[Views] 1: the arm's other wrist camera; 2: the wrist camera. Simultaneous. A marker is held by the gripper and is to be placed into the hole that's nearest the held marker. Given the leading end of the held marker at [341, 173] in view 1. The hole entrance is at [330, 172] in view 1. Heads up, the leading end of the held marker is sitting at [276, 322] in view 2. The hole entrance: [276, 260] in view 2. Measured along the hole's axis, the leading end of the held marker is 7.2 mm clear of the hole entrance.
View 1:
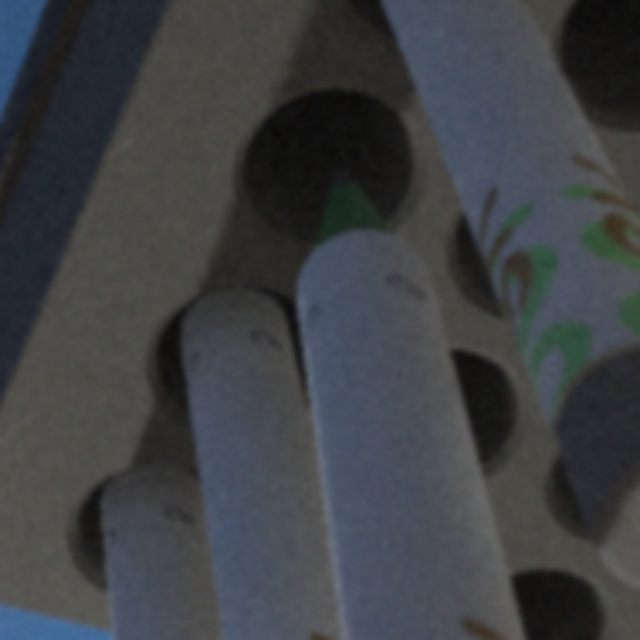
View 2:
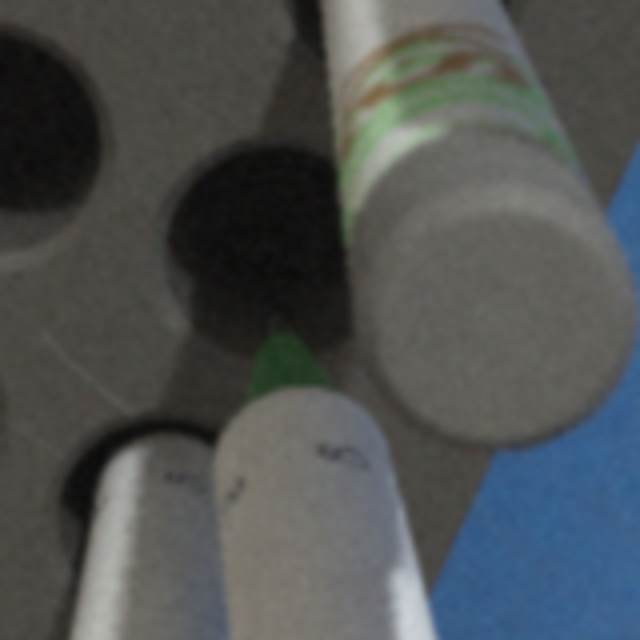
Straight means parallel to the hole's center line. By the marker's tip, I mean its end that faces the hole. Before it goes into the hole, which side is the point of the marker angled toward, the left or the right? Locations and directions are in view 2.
It's angled toward the left.

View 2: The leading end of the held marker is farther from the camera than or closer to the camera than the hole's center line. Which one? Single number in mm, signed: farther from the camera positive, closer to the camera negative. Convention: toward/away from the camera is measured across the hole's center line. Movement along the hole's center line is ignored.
4

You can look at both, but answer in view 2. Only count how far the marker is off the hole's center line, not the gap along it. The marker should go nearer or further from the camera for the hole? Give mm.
Nearer, 4 mm.

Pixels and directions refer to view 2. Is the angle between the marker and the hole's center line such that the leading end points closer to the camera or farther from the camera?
Closer
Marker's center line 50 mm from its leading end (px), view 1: [383, 388]
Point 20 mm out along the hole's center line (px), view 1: [355, 258]
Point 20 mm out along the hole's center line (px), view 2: [276, 326]
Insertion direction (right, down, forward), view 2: [0.06, -0.30, 0.95]
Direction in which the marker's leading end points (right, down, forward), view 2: [-0.01, -0.38, 0.93]
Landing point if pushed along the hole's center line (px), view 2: [276, 299]
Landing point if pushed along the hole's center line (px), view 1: [332, 144]

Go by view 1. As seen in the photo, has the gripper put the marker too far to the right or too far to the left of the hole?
It has put it too far to the right.

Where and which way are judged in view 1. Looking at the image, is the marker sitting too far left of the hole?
No
